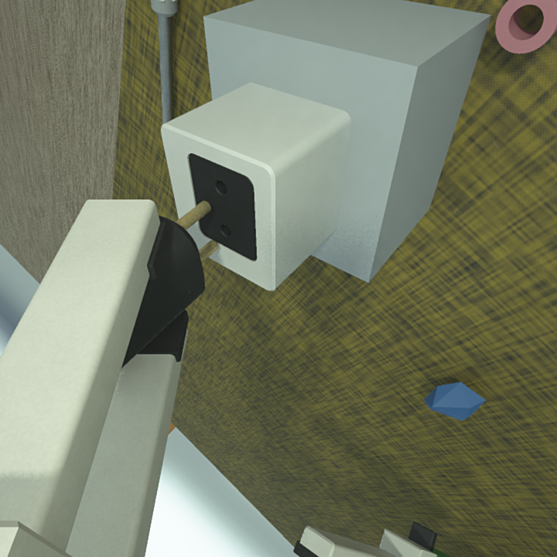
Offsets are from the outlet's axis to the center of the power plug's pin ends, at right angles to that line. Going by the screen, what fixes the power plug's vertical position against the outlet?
Bring it higher
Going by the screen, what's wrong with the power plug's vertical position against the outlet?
It's low
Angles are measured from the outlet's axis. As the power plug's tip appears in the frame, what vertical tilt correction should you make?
Tip tilted down
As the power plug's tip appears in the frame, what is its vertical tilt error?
Tip tilted up
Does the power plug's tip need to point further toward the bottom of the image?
Yes
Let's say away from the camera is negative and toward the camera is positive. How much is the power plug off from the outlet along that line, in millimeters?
-9 mm
